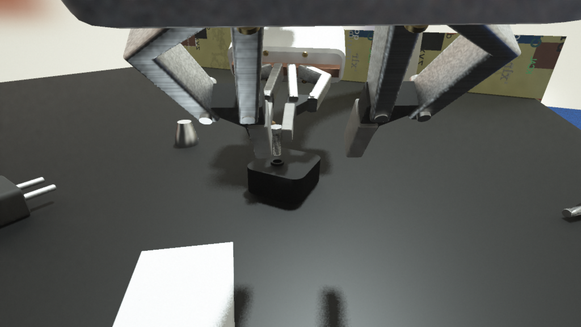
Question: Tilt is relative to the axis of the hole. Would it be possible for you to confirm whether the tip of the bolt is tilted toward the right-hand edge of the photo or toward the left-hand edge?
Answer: It is tilted toward the right-hand edge.
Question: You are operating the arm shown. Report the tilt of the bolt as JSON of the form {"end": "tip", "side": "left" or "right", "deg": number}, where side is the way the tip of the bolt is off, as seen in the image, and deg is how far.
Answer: {"end": "tip", "side": "right", "deg": 3}
